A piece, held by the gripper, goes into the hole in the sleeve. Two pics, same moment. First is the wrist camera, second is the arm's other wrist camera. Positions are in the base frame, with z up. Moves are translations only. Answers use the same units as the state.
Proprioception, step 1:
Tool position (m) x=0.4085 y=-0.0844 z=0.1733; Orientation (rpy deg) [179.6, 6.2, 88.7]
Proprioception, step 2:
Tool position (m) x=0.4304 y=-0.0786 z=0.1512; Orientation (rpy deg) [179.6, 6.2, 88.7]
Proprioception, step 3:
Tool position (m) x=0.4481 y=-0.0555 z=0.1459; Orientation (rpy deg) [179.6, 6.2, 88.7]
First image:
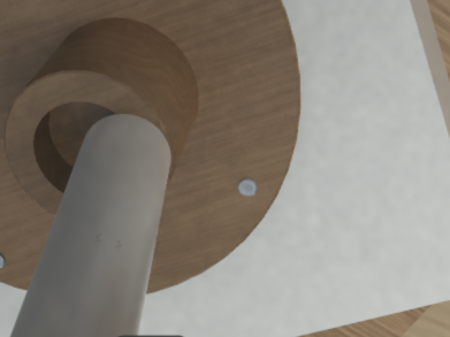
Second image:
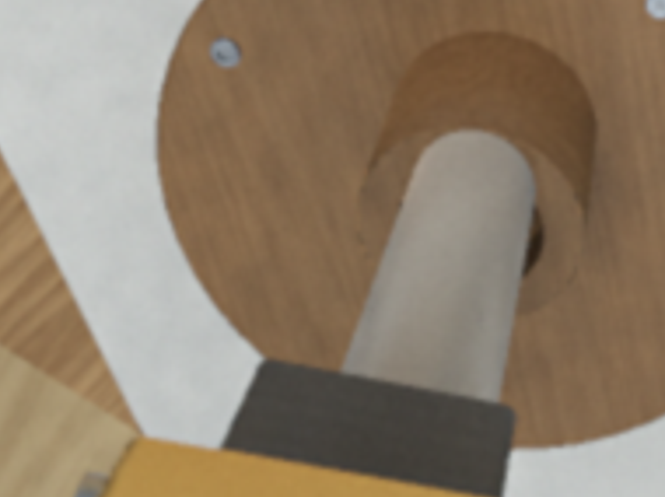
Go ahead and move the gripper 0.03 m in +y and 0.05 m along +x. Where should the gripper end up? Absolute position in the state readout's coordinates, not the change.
x=0.4981 y=-0.0255 z=0.1459
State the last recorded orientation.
[179.6, 6.2, 88.7]
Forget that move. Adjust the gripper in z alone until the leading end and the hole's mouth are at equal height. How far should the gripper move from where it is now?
x=0.0000 y=0.0000 z=-0.0011
